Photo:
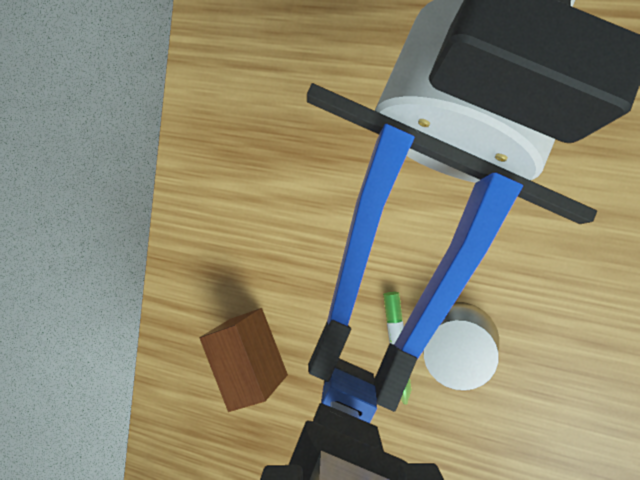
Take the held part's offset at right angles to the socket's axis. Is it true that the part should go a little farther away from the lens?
Yes
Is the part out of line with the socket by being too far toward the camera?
Yes
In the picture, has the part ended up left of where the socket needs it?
Yes
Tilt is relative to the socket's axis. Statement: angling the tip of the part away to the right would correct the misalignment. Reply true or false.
true
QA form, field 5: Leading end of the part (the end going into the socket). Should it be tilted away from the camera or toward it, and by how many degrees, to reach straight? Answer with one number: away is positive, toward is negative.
-12°
